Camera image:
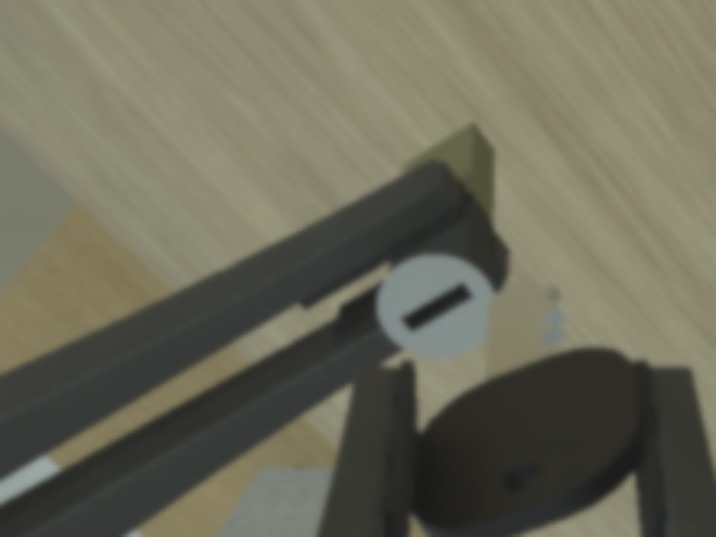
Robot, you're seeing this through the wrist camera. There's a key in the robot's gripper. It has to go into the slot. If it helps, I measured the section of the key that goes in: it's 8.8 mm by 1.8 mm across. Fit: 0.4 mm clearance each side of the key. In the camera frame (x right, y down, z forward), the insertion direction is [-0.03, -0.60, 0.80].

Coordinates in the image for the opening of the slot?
[436, 307]
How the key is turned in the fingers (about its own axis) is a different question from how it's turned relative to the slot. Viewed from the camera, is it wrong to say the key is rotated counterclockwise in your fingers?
No
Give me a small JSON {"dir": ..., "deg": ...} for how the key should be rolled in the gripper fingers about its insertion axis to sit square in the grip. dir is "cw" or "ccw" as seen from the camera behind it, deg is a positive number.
{"dir": "cw", "deg": 24}
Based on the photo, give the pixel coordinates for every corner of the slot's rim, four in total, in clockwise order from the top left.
[399, 318], [462, 281], [474, 296], [411, 333]
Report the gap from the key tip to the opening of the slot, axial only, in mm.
9.8 mm
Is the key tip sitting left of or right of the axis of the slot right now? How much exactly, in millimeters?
right, 10.6 mm
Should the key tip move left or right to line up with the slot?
left
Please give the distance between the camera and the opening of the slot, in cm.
19.8 cm
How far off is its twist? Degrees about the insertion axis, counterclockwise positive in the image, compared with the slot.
-9
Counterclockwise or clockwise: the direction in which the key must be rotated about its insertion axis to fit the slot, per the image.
counterclockwise
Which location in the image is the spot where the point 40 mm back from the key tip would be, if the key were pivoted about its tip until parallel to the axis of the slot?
[527, 488]
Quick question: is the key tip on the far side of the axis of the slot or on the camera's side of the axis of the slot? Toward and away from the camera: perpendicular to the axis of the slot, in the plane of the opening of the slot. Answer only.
camera's side
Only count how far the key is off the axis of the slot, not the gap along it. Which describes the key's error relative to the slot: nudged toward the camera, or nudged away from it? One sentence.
It's nudged toward the camera.
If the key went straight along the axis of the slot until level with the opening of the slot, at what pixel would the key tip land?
[525, 243]
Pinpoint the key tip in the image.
[525, 283]
